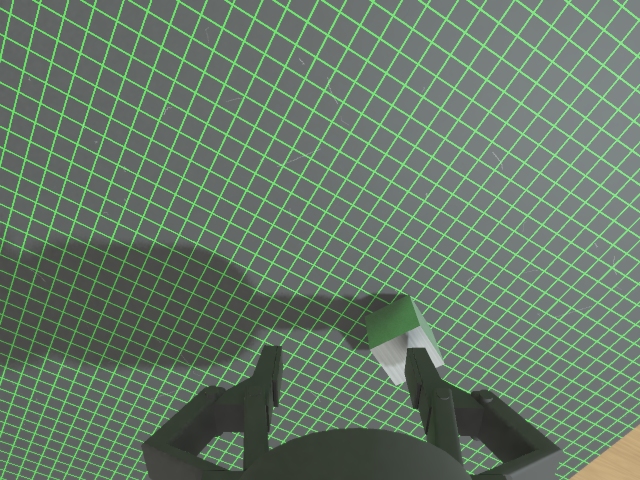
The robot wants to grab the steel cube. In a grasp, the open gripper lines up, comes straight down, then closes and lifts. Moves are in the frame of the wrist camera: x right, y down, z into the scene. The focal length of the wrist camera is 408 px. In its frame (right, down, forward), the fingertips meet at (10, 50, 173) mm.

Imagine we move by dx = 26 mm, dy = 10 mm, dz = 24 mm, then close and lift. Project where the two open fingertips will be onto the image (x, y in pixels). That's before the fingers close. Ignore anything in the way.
(342, 364) and (450, 366)

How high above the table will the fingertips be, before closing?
15 mm

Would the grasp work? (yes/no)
no
